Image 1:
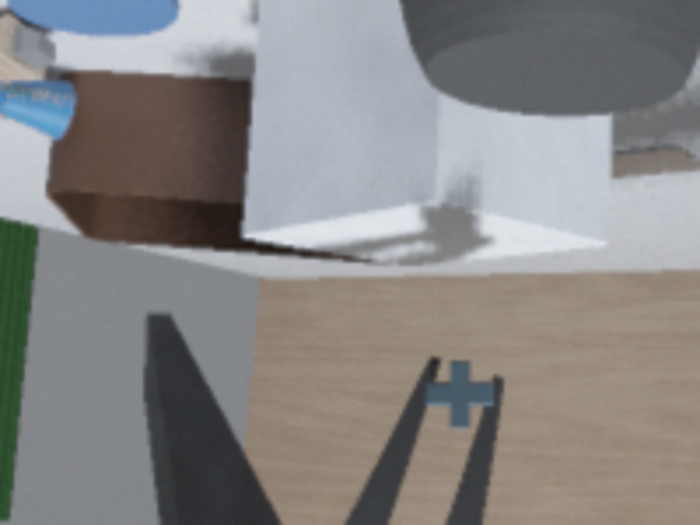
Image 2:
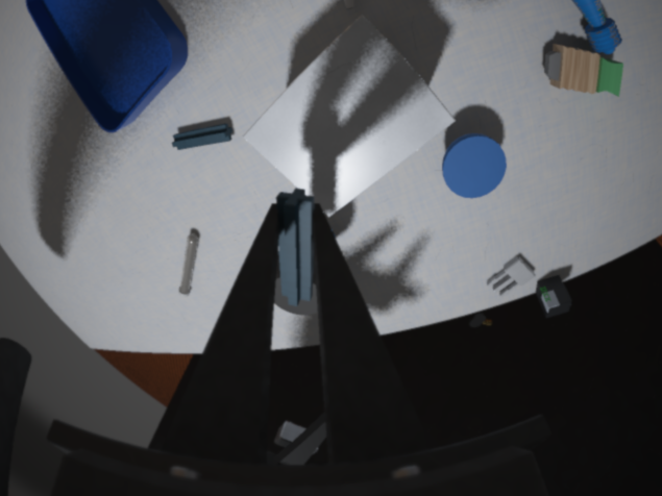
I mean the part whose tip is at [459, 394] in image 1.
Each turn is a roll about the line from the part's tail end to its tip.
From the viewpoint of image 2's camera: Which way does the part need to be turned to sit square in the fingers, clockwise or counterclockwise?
Counterclockwise

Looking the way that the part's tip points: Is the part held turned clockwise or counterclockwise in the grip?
Clockwise
